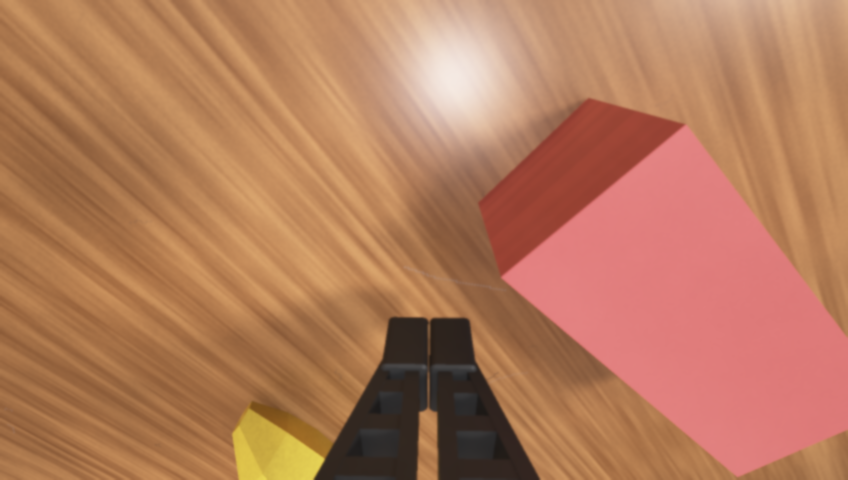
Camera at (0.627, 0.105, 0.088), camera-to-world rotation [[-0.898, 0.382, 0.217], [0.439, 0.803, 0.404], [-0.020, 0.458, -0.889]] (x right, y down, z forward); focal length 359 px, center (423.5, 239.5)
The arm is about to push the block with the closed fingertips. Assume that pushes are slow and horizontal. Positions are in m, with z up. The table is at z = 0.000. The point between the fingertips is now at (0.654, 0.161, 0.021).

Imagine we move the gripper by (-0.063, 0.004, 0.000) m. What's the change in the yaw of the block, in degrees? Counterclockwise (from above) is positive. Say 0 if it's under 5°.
-41

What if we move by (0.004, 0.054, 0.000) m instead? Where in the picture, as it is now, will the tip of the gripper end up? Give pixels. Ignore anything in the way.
(494, 464)

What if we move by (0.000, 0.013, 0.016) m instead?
(454, 429)

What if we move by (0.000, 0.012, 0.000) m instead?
(449, 371)

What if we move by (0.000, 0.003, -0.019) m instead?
(434, 302)

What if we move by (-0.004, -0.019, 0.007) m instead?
(406, 288)

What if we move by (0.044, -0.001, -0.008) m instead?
(289, 366)
